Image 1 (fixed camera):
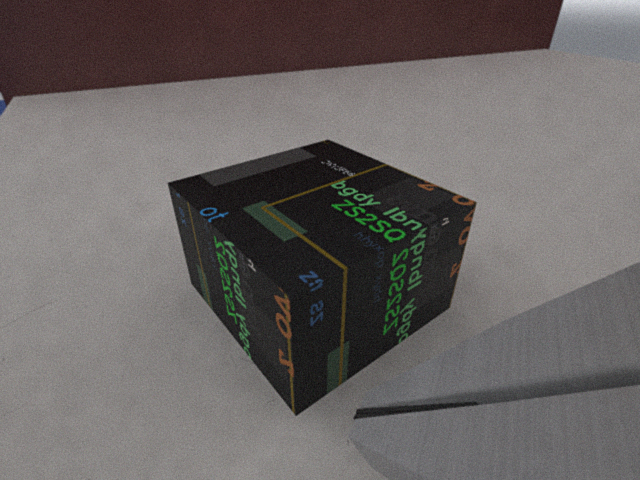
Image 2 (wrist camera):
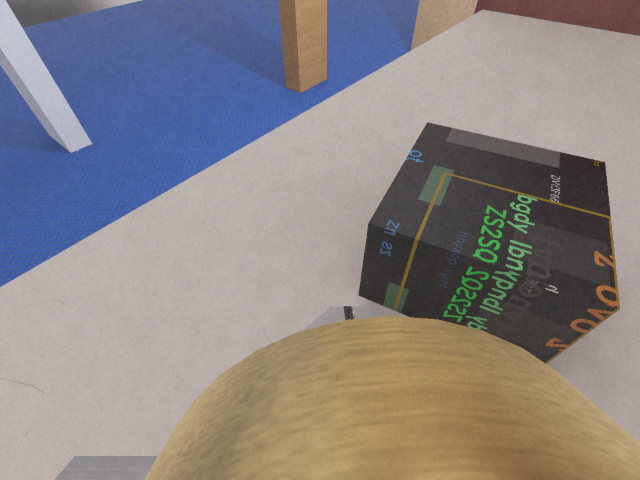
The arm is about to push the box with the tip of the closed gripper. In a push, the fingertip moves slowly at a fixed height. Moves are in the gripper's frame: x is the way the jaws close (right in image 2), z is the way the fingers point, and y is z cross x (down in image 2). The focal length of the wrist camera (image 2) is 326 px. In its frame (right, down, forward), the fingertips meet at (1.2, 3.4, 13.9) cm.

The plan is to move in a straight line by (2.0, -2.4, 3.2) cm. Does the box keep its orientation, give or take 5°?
No

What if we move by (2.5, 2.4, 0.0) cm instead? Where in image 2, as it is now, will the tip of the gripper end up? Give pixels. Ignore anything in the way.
(403, 369)
